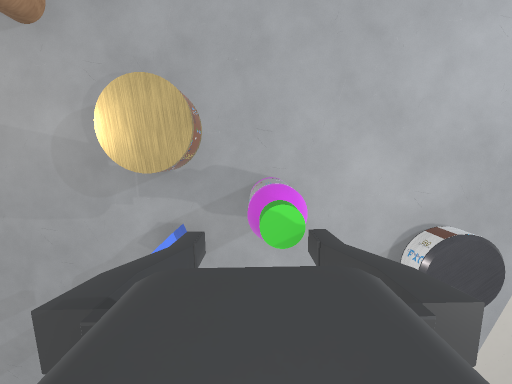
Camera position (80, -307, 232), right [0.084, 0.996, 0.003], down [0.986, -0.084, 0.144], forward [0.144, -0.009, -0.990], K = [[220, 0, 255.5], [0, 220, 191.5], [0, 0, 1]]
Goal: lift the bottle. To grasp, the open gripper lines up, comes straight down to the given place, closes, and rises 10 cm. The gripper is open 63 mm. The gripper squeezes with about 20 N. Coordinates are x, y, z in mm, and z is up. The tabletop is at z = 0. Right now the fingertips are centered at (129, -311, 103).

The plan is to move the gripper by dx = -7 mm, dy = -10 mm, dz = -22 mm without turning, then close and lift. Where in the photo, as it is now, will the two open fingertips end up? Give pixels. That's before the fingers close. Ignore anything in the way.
(197, 221) and (286, 220)

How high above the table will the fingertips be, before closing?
80 mm

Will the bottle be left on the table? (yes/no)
yes

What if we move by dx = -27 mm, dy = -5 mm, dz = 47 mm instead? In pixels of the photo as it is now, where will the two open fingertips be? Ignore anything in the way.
(157, 220) and (320, 218)

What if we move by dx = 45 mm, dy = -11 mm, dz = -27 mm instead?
(205, 286) and (287, 285)

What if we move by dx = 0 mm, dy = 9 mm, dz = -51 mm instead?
(229, 218) and (304, 217)

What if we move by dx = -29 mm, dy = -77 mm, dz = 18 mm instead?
(41, 213) and (163, 211)

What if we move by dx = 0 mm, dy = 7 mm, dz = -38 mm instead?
(224, 223) and (305, 222)

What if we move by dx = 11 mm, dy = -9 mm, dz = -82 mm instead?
(216, 223) and (279, 222)

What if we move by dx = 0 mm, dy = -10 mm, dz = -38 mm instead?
(203, 225) and (283, 224)

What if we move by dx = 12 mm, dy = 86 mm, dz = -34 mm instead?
(328, 231) and (410, 230)
